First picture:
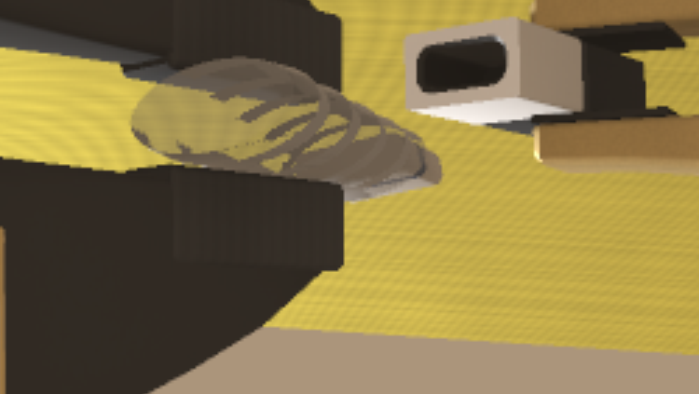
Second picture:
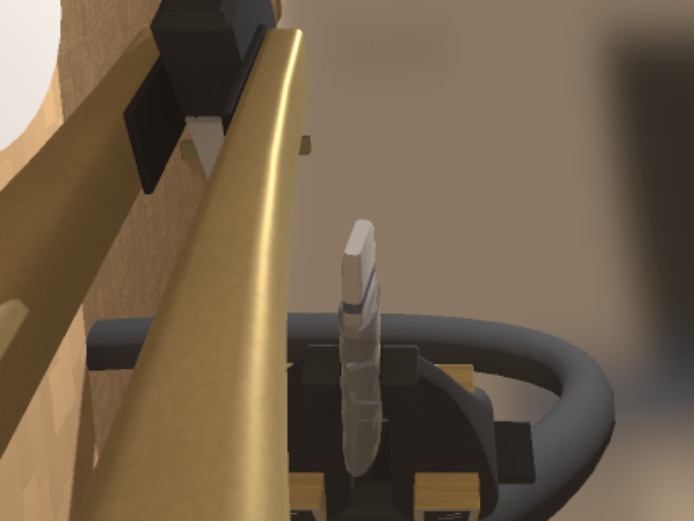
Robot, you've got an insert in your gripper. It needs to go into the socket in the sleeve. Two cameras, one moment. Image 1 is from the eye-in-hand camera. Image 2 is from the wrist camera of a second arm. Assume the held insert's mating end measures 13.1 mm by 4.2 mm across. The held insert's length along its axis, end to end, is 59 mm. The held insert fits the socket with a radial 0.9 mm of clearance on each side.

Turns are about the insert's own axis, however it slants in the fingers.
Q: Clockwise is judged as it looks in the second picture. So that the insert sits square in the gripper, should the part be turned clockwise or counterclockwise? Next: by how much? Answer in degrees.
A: Counterclockwise, 10°

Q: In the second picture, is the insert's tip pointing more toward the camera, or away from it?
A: Toward

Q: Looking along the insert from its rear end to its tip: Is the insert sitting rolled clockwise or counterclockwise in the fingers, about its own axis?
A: Counterclockwise
